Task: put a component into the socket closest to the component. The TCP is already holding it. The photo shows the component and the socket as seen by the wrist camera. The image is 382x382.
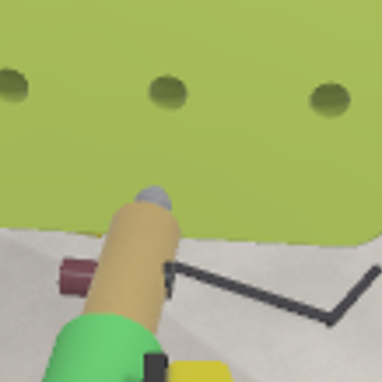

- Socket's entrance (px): [167, 93]
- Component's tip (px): [155, 194]
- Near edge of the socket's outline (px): [170, 76]
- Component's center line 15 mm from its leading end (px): [130, 284]
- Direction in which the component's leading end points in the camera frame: [0.18, -0.71, 0.68]
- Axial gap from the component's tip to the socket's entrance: 11.8 mm
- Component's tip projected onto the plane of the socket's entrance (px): [166, 132]
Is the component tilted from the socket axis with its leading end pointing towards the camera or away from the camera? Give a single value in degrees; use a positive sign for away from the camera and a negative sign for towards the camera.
-1
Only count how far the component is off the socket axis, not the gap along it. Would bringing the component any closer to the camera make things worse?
No
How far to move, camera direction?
4.8 mm toward the camera.
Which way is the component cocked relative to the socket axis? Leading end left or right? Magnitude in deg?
4° right
